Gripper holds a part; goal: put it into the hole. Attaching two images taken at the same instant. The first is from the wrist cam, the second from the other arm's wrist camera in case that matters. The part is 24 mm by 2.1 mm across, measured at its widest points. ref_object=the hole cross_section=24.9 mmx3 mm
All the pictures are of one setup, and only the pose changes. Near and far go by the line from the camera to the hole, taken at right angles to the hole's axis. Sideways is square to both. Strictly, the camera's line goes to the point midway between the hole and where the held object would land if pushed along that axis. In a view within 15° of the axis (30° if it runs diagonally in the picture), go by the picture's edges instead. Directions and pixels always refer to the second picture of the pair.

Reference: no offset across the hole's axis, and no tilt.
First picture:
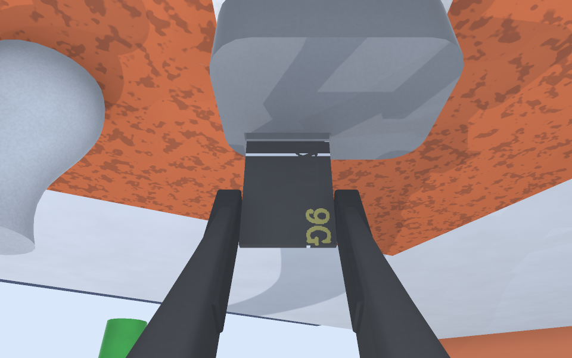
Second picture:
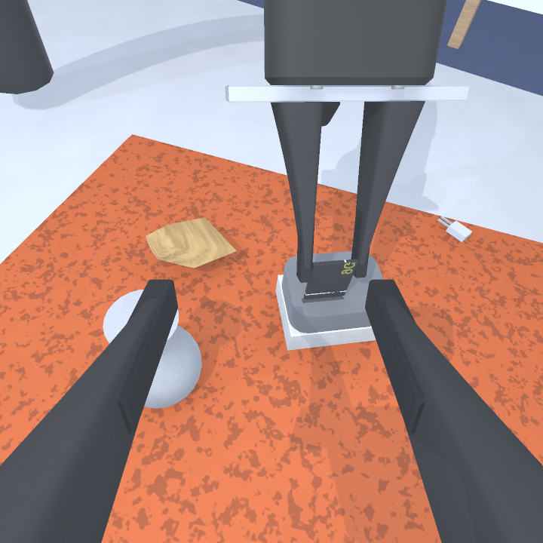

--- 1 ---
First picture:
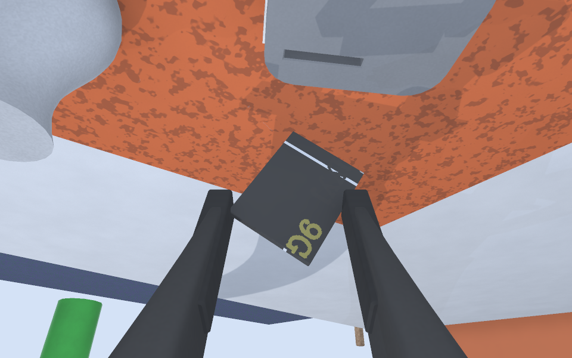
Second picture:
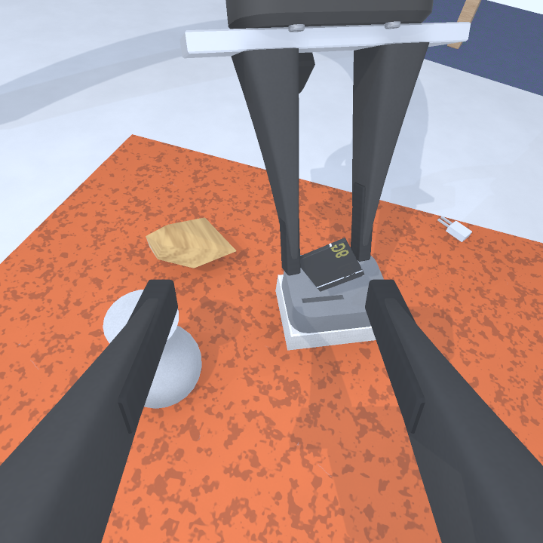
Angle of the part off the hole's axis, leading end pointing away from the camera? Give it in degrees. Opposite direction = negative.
+17.7
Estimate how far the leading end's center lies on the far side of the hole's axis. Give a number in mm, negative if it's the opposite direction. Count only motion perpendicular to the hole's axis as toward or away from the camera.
-7
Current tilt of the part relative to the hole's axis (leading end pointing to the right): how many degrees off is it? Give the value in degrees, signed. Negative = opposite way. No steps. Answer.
+26.4
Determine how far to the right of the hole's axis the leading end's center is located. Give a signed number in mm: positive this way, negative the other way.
+6
